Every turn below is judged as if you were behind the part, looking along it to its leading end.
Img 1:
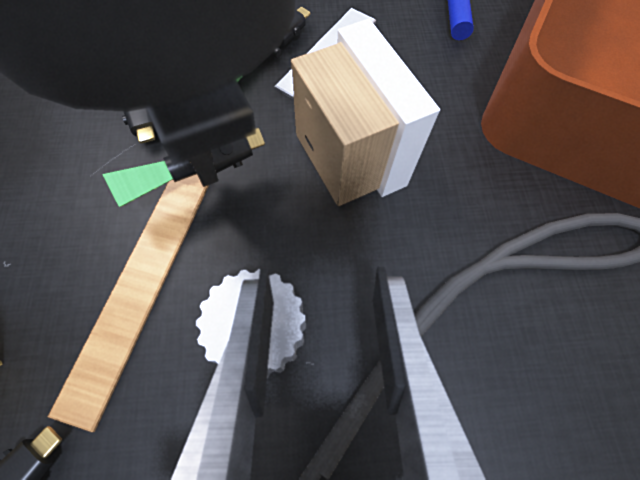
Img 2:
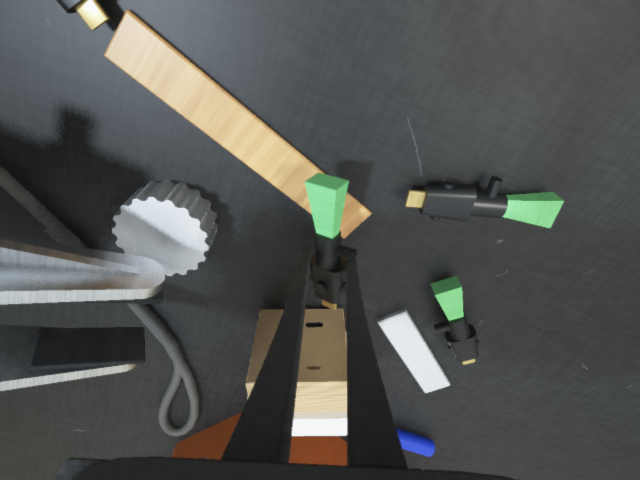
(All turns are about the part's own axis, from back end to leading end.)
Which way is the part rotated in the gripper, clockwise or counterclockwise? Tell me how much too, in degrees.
31° clockwise
